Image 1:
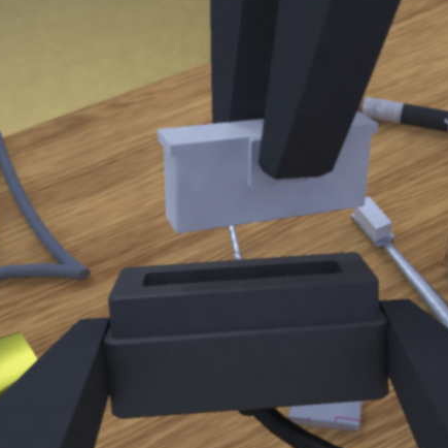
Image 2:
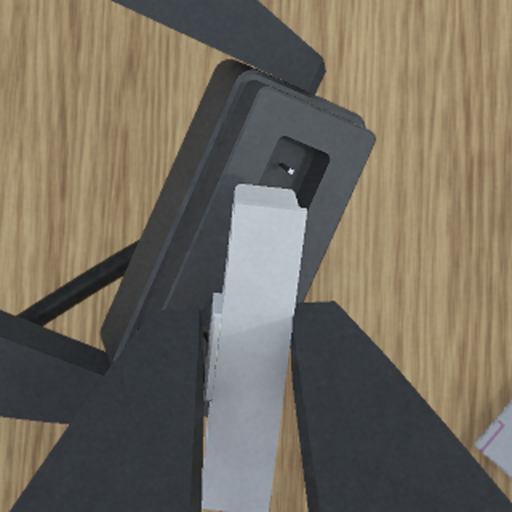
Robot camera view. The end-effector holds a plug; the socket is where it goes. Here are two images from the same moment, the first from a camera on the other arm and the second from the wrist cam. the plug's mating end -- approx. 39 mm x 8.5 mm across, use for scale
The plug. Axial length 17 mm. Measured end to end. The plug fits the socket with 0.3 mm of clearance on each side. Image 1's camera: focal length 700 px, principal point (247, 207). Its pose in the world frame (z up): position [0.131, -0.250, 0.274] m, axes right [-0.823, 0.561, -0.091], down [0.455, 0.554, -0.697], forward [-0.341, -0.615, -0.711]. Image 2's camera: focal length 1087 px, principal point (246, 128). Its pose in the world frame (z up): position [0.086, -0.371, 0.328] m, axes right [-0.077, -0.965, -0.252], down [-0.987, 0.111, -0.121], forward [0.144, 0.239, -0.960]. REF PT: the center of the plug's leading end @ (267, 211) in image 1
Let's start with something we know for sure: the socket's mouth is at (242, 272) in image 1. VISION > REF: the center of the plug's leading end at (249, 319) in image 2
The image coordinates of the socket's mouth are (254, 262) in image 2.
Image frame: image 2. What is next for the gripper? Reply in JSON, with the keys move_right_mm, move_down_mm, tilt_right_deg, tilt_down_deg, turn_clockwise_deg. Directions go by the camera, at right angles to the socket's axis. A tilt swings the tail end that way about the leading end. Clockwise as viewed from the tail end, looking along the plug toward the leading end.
{"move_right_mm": 4.2, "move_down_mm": -4.3, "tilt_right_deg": 14, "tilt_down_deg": 2, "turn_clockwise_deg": 18}
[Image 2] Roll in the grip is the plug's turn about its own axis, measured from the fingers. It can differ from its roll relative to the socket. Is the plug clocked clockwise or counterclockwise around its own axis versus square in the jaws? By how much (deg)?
clockwise, 9°
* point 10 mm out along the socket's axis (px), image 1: (239, 224)
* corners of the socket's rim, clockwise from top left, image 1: (145, 273), (336, 260), (343, 272), (141, 286)
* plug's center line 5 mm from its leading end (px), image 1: (268, 187)
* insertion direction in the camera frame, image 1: [0.06, 0.98, 0.20]
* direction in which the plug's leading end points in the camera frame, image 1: [-0.02, 0.91, 0.42]
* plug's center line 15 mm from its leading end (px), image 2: (251, 356)
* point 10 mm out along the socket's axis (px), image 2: (272, 282)
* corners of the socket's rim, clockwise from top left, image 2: (280, 133), (332, 155), (228, 386), (176, 369)
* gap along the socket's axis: 13 mm
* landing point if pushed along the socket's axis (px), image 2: (228, 291)
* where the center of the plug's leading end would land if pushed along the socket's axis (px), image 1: (270, 273)
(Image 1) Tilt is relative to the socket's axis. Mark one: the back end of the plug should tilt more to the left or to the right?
left
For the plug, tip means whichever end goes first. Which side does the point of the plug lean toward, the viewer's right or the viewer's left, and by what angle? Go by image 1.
The viewer's left, 4°
